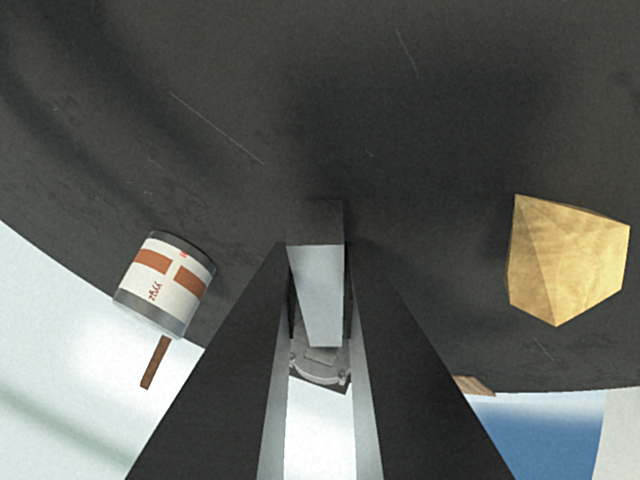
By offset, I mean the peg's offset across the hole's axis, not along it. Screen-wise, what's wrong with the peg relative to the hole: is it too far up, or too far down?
It's too far up on the screen.

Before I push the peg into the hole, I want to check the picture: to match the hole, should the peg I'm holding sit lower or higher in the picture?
lower

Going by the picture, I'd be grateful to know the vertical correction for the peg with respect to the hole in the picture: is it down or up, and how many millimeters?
Down, 3.8 mm

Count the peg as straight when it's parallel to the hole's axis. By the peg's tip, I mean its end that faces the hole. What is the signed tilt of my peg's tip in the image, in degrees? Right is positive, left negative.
2°

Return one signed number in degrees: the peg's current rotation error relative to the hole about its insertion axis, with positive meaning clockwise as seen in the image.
-20

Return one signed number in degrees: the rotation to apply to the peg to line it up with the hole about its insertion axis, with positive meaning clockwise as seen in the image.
20

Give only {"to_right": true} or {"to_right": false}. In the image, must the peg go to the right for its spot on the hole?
{"to_right": false}

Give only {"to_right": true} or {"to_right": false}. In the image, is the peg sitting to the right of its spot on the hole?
{"to_right": true}

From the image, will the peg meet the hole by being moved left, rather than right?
Yes

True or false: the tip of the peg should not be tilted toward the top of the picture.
False

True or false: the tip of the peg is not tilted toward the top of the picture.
True
